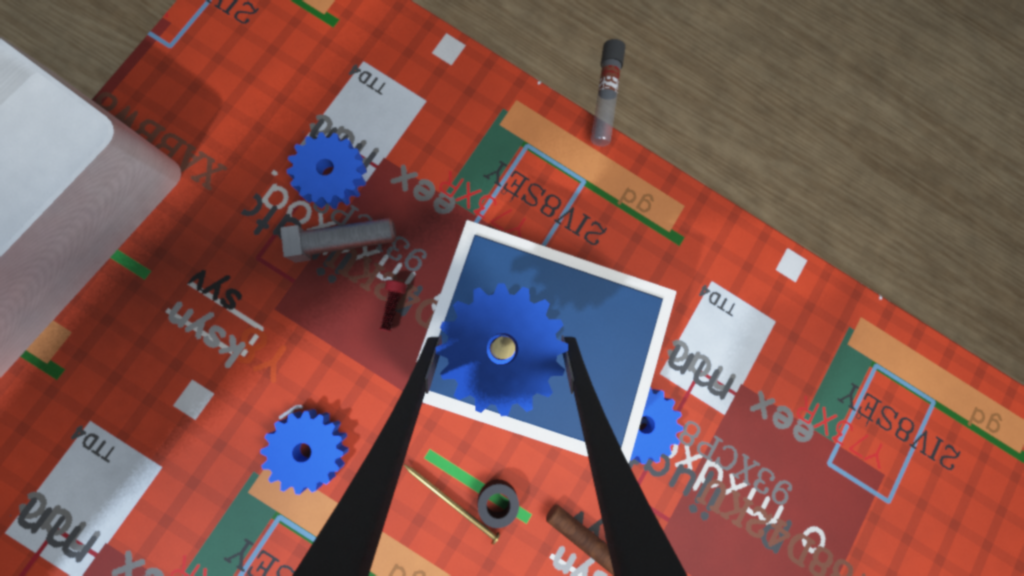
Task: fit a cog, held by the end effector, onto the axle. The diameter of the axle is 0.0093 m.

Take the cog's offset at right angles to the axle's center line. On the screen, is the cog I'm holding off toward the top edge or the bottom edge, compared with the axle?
bottom
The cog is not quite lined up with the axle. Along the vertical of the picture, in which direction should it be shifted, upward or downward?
Upward
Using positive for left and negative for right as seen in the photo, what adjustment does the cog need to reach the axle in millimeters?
-2.8 mm
